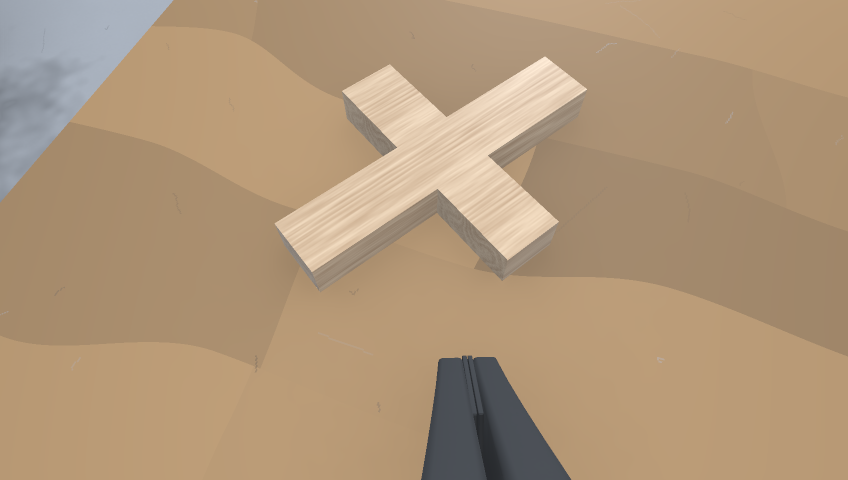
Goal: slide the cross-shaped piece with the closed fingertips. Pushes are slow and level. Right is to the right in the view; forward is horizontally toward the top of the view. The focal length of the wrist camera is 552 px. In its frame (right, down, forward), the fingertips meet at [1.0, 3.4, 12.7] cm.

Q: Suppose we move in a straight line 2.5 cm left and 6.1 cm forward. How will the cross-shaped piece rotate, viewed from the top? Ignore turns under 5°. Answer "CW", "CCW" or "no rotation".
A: CW
